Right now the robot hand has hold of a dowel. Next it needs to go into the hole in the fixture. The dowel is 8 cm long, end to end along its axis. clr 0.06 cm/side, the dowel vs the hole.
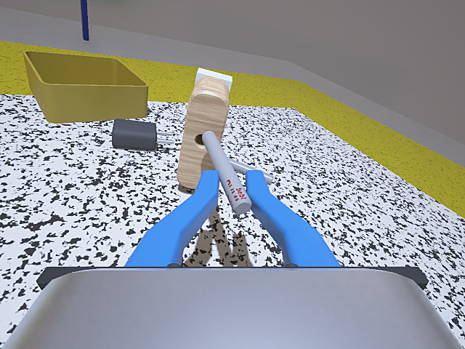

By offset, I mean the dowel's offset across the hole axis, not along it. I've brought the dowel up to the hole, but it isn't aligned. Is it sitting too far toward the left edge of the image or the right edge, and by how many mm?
The right edge, 3.9 mm
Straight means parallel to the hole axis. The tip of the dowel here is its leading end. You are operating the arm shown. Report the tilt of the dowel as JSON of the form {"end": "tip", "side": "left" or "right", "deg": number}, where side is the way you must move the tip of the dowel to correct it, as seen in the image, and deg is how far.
{"end": "tip", "side": "right", "deg": 16}
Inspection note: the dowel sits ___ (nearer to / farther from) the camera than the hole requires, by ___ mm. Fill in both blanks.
Nearer to, 8.5 mm
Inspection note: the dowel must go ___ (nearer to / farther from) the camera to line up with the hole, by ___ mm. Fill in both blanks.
Farther from, 8.5 mm
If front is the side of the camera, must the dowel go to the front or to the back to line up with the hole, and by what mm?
To the back, 8.5 mm.
